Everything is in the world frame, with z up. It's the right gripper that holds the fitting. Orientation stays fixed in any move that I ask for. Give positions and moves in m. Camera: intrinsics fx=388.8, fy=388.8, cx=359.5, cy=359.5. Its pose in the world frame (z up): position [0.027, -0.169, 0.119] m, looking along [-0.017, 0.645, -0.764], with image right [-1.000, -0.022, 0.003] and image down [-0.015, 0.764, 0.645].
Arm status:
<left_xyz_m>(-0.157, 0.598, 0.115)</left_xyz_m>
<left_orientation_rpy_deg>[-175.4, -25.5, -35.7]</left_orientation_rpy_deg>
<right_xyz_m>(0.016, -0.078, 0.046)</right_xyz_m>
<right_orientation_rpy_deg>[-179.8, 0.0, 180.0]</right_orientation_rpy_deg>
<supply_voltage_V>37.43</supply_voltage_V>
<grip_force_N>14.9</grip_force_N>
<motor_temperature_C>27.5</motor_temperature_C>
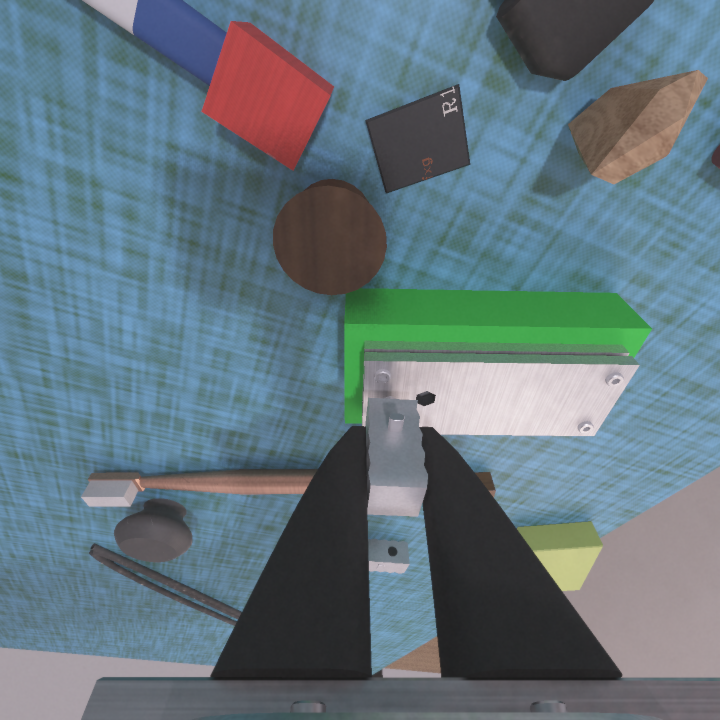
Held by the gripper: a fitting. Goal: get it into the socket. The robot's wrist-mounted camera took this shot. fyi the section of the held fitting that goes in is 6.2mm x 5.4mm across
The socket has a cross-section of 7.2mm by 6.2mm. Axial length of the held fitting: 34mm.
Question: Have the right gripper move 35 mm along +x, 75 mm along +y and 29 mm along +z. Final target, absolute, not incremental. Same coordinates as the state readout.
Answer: (0.051, -0.003, 0.075)
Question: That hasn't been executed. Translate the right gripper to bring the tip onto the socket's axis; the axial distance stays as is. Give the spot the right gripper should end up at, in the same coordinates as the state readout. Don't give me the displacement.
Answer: (0.004, -0.078, 0.046)
